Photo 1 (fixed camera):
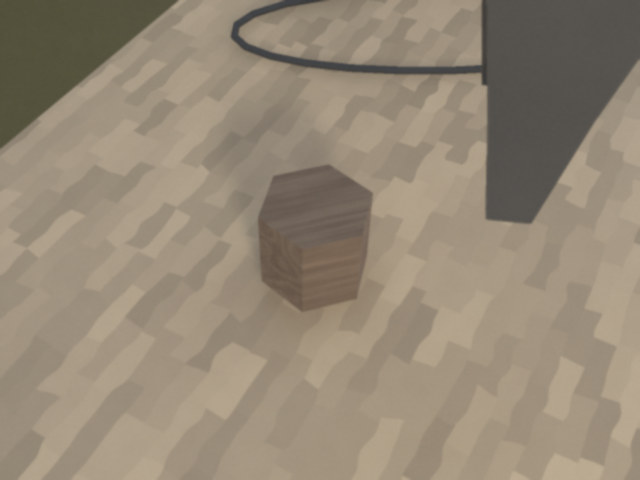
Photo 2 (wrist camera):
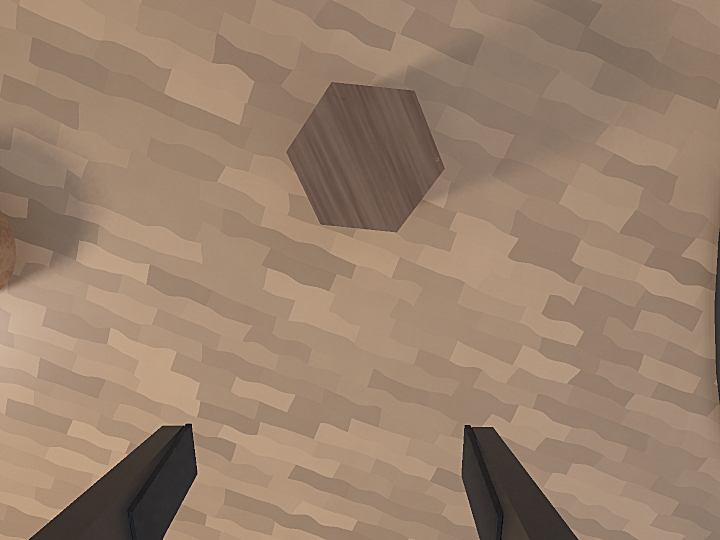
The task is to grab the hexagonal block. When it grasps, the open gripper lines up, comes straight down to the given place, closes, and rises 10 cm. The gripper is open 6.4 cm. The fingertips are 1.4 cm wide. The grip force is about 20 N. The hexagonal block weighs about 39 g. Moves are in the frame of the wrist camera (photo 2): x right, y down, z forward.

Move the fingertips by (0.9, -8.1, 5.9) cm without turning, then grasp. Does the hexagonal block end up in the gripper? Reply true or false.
true
